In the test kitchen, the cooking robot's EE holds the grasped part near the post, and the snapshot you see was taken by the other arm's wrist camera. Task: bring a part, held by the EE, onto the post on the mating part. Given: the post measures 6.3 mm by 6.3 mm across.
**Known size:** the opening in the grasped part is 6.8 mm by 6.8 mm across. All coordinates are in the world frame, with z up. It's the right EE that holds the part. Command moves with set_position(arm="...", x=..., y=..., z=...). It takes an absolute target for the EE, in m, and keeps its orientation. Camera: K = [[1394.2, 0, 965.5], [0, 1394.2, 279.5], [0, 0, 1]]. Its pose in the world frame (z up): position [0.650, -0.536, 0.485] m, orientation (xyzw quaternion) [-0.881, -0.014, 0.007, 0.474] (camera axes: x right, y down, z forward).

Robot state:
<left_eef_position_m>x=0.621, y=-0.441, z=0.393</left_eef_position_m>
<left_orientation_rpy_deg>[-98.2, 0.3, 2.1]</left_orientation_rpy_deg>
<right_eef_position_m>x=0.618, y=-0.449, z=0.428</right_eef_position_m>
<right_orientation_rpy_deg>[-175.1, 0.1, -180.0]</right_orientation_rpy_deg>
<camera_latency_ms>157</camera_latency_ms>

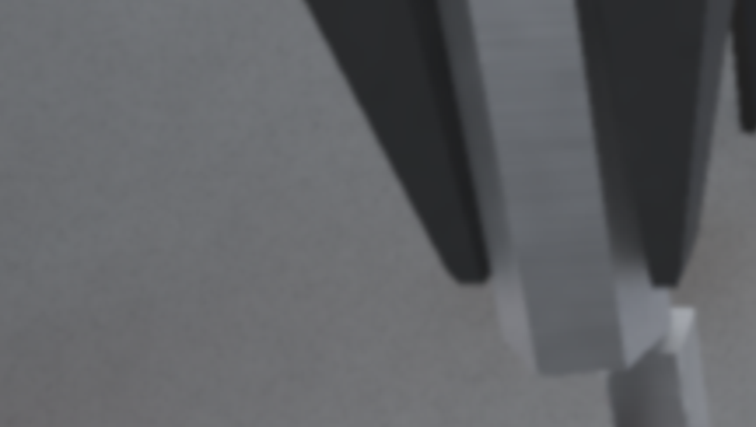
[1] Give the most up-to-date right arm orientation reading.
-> [-175.1, 0.1, -180.0]

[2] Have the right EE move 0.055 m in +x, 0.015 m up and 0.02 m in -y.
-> set_position(arm="right", x=0.673, y=-0.469, z=0.443)

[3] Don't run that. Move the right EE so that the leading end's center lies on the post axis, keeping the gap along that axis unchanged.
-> set_position(arm="right", x=0.622, y=-0.448, z=0.428)
